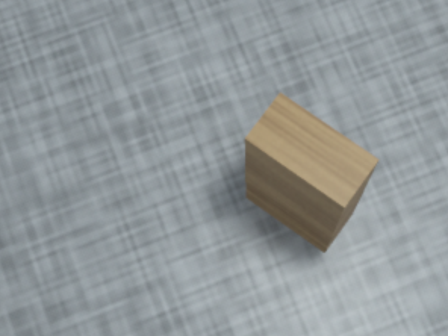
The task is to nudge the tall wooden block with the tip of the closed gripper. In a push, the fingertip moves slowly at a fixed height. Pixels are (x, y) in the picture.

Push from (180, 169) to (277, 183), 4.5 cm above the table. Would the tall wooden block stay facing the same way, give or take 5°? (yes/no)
yes
